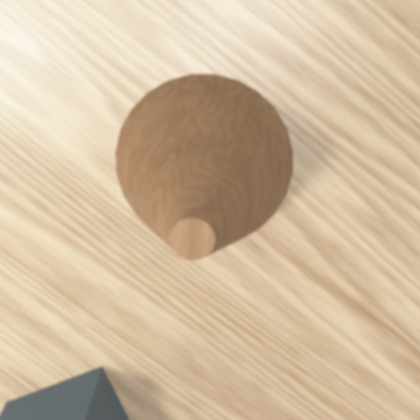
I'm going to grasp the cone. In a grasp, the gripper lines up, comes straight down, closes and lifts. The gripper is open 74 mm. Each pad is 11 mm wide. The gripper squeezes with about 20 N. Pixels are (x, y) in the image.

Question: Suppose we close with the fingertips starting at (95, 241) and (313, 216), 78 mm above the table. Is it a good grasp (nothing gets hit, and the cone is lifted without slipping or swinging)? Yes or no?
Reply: Yes
